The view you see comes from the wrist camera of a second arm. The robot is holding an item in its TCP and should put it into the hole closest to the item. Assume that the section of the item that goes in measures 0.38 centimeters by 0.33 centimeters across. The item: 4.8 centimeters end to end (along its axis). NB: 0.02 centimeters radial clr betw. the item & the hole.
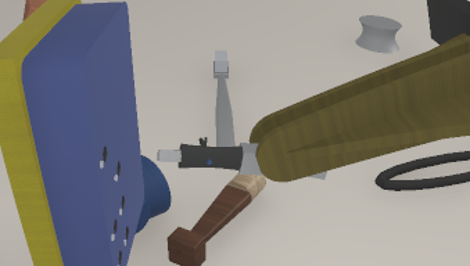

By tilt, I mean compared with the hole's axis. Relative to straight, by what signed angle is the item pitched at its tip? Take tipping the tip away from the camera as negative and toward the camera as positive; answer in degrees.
+16°
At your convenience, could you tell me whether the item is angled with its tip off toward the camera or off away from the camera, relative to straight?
Toward
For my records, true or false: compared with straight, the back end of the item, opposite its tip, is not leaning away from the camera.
False
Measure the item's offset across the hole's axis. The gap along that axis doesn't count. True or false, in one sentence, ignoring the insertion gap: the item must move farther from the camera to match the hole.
False, it must not move farther from the camera.
